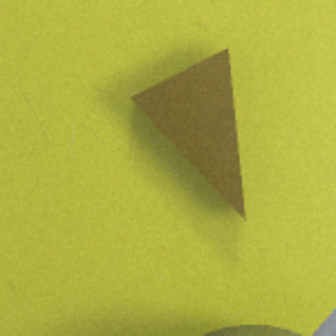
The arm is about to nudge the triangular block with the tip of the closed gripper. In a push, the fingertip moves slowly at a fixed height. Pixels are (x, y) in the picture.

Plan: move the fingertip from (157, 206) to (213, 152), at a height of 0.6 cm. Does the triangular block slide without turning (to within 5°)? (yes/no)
no
